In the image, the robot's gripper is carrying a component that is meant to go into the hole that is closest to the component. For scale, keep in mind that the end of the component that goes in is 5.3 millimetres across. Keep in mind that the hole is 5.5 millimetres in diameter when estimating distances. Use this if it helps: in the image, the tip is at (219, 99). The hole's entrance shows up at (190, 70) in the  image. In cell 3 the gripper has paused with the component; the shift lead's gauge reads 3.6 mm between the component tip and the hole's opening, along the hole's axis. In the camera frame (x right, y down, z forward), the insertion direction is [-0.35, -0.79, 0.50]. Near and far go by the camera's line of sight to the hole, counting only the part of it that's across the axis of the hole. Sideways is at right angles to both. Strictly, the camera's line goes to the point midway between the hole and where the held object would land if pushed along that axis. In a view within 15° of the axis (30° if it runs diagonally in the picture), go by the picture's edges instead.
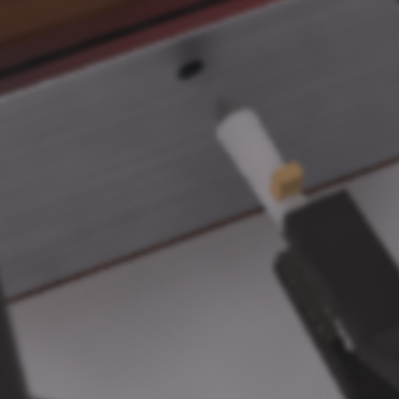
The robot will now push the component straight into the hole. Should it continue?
Not yet. Swing the component's back end 3 degrees to the left, pivoting on its tip. Move the component 2.1 mm to the left and 8.1 mm nearer to the camera. Then guide it straight in.
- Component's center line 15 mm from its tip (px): (259, 162)
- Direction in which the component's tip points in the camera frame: [-0.41, -0.77, 0.49]
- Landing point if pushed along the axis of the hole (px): (211, 85)
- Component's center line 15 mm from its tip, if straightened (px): (255, 164)
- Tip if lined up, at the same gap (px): (198, 85)
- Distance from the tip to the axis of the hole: 8.4 mm
